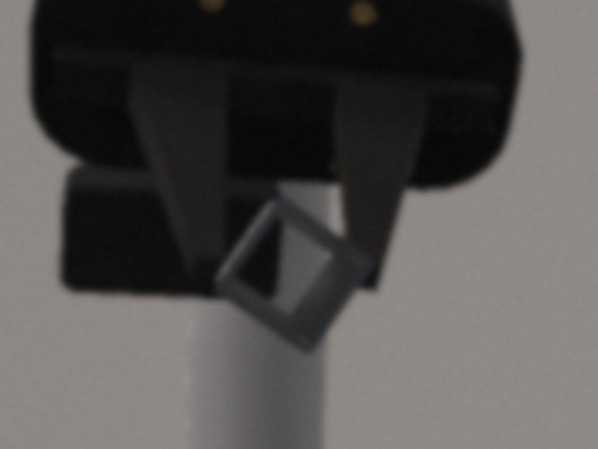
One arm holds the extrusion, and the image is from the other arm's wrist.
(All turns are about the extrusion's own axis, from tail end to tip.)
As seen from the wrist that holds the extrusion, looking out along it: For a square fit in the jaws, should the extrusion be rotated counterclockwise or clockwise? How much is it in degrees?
Clockwise, 32 deg
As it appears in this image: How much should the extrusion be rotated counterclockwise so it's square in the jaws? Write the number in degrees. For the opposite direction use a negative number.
32
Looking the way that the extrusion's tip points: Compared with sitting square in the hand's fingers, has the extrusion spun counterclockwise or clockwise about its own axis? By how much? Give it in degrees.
Counterclockwise, 32 deg
